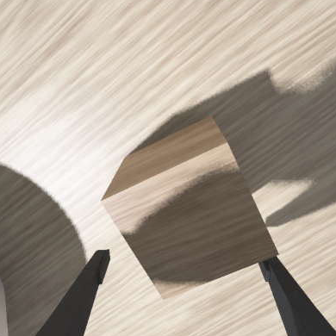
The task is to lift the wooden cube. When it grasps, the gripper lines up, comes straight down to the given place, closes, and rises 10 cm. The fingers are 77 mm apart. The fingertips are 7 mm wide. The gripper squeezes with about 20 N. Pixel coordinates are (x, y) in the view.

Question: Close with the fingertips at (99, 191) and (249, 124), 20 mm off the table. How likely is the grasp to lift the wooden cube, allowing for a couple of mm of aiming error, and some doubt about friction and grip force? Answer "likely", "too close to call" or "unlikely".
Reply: likely
